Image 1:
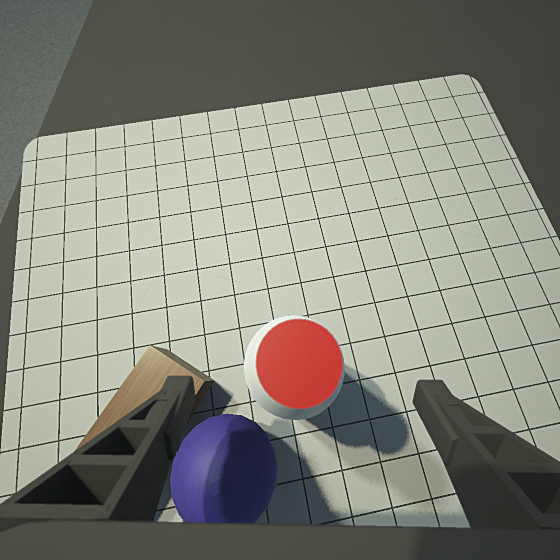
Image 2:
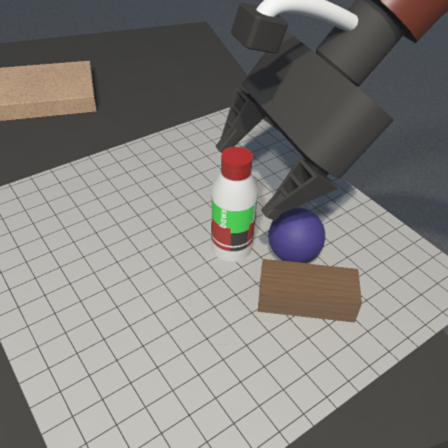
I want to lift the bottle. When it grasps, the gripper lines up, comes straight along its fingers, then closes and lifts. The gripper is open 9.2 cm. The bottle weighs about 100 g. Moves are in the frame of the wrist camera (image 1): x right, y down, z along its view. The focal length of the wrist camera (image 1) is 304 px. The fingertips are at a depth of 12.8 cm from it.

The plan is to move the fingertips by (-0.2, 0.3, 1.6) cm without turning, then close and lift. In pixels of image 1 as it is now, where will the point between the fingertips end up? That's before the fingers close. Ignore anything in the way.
(296, 383)

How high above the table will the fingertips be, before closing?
6.5 cm

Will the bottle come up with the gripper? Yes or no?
Yes

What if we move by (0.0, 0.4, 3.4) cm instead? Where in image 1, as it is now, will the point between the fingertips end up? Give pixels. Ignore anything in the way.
(299, 374)

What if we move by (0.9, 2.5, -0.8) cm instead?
(329, 461)

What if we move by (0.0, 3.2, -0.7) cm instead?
(306, 476)

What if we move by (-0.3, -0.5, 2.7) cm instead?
(293, 361)

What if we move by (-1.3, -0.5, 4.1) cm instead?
(274, 353)

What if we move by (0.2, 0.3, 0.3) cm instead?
(308, 394)

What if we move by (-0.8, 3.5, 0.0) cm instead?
(285, 471)

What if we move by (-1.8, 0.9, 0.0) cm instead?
(261, 410)
